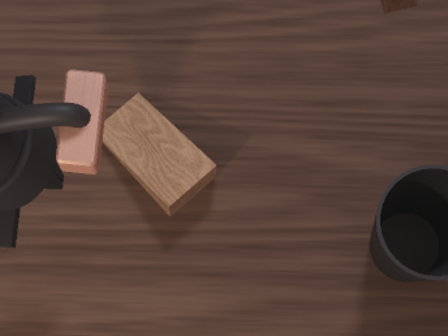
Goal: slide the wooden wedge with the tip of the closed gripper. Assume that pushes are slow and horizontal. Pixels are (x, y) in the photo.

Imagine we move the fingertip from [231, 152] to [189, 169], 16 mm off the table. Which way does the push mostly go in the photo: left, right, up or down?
left

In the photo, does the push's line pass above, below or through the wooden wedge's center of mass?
Below it

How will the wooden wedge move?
It slides, and turns clockwise by about 25° (seen from above).
